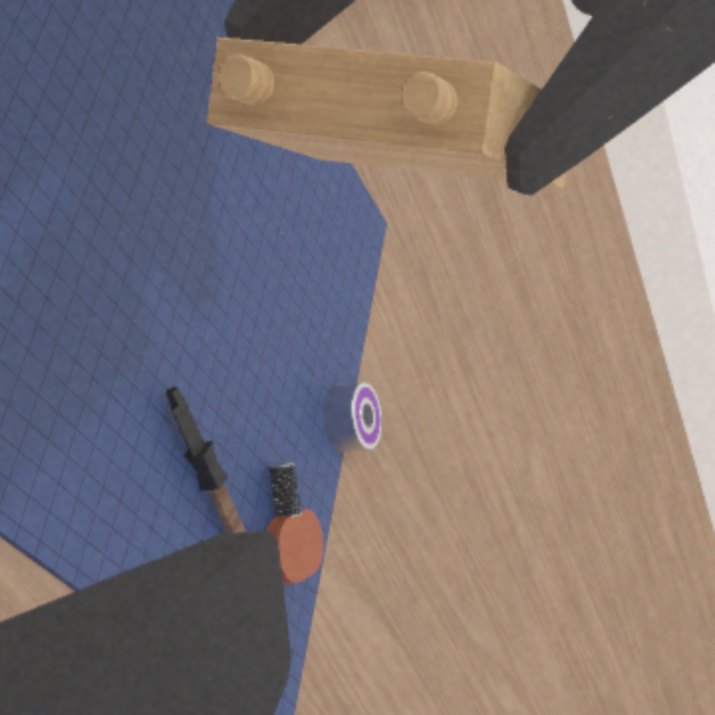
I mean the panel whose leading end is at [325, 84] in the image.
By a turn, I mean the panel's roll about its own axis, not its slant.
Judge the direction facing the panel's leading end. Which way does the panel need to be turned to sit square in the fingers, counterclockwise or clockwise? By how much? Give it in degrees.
clockwise, 15°
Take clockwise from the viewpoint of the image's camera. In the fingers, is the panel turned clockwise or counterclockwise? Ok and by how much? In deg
counterclockwise, 15°
